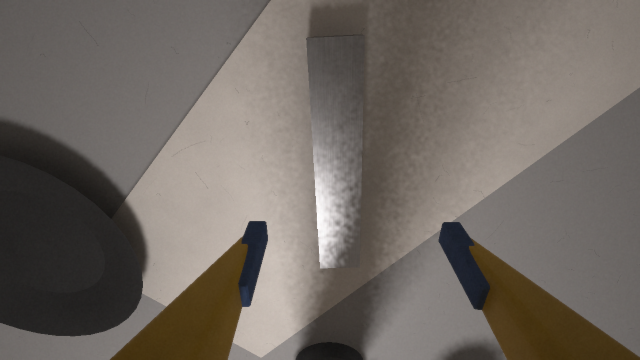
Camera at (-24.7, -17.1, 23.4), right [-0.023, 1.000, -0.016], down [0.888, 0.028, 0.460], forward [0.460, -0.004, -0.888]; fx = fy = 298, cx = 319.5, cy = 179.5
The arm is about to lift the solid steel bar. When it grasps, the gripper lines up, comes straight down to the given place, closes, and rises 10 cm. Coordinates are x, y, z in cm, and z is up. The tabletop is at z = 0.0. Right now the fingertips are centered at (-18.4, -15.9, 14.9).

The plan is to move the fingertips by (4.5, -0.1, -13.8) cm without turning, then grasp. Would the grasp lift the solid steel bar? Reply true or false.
true

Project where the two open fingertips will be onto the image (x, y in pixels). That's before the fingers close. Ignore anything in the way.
(298, 173) and (370, 173)

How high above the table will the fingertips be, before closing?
1.2 cm
